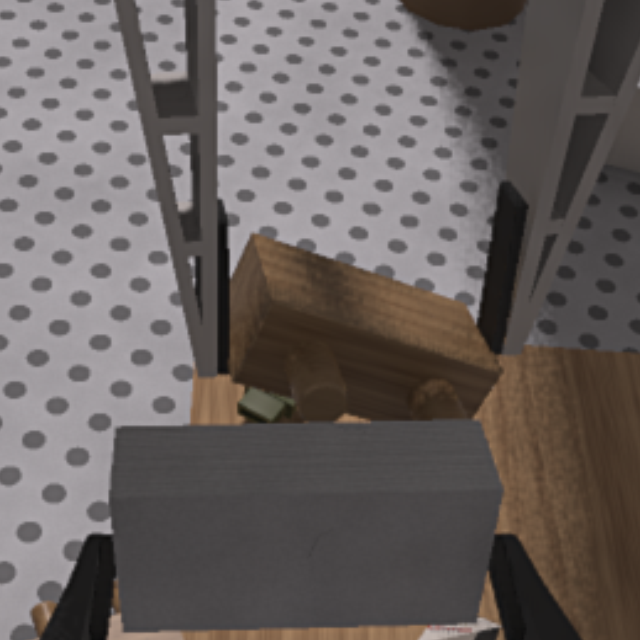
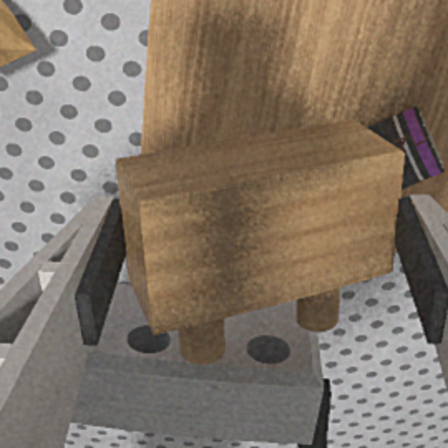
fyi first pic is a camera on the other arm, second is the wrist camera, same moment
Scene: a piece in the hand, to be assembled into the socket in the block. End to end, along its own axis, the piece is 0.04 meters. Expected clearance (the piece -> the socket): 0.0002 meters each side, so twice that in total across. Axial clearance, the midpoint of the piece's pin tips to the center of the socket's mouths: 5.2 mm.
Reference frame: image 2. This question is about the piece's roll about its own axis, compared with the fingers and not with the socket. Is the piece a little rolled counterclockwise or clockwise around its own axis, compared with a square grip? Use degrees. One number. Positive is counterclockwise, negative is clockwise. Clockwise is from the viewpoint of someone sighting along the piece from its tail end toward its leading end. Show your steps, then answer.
Across its leading end, its midline runs from (181,357) to (335,315)
Square in the fingers, that would run from (178,335) to (344,335)
So it's rolled about 23° counterclockwise
So: 23
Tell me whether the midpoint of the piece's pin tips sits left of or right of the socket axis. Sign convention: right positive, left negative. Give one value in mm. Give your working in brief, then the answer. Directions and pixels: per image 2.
Leading end at (261,336), socket at (208,344)
Gap along the axis ≈ 5.2 mm
Pushed straight in, it lands at (259,355)
Its miss has a component of 51.7 px right
Scale that way ≈ 4.85 px/mm
Offset = 51.7 / 4.85 = 10.7 mm
So: 10.7
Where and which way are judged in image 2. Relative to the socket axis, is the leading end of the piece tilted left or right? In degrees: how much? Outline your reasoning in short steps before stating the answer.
Leading end at (261,336)
30 mm back along its center line: (261,206)
If it were straight, that would be at (277,206)
The difference has a component of 16.2 px left
At about 5.6 px/mm, that's 16.2 / 5.6 = 2.9 mm
Its tail end leans asin(2.9 / 30) = 6° that way, so its leading end points right
So: right, 6°
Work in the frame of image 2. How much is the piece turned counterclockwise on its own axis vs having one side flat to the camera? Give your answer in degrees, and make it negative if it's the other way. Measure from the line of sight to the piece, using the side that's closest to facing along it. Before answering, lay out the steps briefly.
Across its leading end, its midline runs from (181,357) to (335,315)
Square to the camera, that would run from (178,335) to (344,335)
So it's rolled about 23° counterclockwise
So: 23
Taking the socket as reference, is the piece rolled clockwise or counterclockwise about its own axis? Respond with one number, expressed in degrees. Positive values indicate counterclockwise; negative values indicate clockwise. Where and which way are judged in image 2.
23
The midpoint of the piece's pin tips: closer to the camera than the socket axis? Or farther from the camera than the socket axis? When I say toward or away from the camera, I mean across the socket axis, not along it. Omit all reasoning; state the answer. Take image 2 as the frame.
closer
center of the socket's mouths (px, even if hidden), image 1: (329,453)
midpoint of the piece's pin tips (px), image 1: (388,424)
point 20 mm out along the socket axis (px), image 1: (318,386)
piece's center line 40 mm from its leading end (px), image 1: (341,305)
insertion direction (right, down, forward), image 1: [0.03, 0.64, -0.77]
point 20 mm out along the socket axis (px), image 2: (213,266)
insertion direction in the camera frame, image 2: [-0.08, 0.92, 0.38]
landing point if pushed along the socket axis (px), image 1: (392,442)
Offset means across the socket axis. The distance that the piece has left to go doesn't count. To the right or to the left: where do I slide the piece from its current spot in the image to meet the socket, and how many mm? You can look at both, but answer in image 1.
To the left, 10.8 mm
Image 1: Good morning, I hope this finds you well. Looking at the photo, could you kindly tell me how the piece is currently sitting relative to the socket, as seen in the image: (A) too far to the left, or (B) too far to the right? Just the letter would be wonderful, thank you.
B
